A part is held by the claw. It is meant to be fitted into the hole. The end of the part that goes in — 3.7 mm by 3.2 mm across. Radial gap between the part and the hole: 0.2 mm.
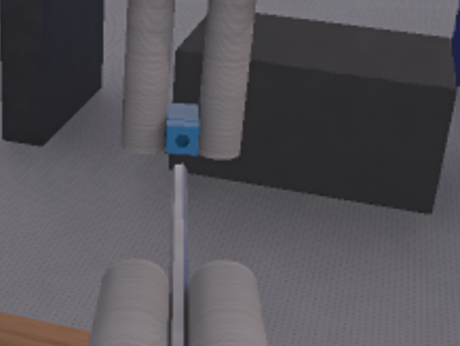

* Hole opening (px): (182, 140)
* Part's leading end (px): (179, 169)
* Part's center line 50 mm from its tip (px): (178, 272)
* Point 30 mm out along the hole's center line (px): (182, 180)
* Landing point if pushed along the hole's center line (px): (179, 146)
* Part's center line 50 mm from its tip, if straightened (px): (179, 258)

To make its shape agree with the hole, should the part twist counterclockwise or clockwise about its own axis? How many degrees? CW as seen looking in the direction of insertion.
Hard to tell from this view: probably between 16° clockwise and 21° counterclockwise. I'd look again from closer, or from another side.

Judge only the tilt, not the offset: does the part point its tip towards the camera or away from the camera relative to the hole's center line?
Towards

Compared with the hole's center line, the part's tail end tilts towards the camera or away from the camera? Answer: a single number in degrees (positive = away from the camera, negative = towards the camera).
+3

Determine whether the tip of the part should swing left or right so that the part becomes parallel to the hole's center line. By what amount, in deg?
0°

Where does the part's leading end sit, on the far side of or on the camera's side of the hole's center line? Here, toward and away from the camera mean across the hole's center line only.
Far side

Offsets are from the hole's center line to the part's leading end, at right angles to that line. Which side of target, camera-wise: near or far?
Far.
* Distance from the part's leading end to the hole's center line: 2 mm
